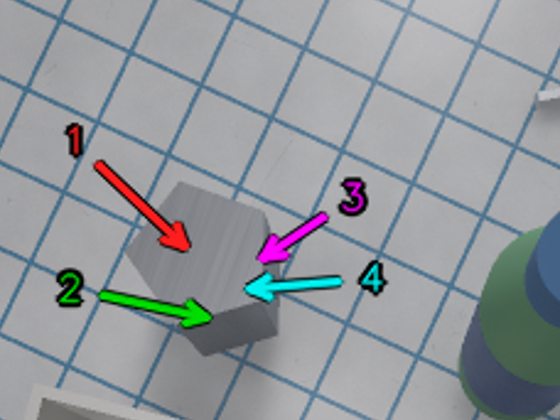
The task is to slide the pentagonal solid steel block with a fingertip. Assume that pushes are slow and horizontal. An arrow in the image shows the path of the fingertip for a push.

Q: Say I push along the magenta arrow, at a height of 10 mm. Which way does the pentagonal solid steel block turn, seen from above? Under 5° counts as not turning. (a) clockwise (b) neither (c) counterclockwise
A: b
